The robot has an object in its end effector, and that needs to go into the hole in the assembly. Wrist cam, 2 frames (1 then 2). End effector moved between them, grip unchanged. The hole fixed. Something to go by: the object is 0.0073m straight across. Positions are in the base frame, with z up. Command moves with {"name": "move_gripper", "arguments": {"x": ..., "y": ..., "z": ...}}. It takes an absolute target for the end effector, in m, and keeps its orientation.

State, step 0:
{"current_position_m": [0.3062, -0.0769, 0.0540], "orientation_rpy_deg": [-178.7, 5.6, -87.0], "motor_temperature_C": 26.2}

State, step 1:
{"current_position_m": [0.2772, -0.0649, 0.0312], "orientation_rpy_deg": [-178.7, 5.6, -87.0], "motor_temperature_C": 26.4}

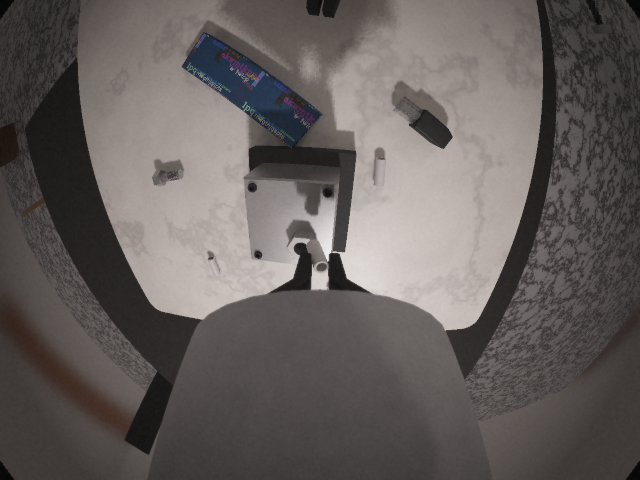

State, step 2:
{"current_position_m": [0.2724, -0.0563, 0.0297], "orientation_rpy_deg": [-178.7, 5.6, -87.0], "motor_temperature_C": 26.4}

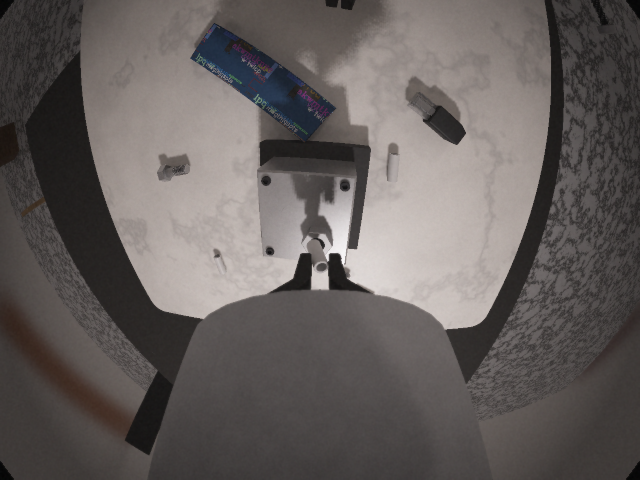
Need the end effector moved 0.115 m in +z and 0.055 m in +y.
{"name": "move_gripper", "arguments": {"x": 0.2724, "y": -0.0013, "z": 0.1447}}
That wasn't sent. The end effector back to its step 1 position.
{"name": "move_gripper", "arguments": {"x": 0.2772, "y": -0.0649, "z": 0.0312}}
